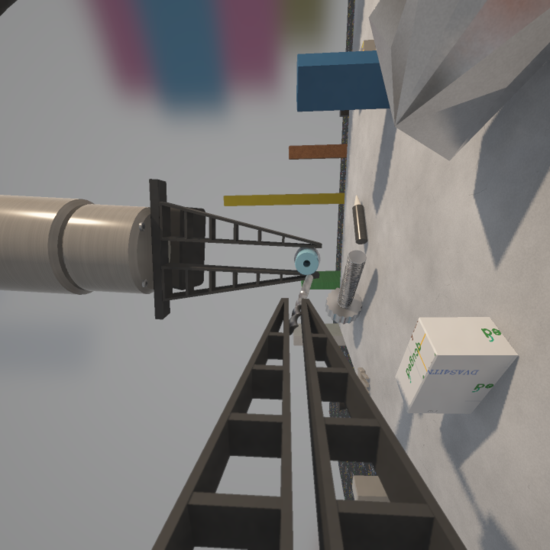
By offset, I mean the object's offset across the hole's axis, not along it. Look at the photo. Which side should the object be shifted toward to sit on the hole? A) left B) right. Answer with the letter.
A
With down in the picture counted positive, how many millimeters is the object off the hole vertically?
3.5 mm
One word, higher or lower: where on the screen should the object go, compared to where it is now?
higher
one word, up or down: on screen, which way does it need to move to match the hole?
up
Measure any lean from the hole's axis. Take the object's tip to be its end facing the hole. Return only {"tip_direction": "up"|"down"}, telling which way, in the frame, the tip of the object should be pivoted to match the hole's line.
{"tip_direction": "down"}
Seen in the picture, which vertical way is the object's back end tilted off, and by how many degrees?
Down, 4°
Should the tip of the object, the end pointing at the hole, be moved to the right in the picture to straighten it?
No
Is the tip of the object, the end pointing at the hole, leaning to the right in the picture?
Yes
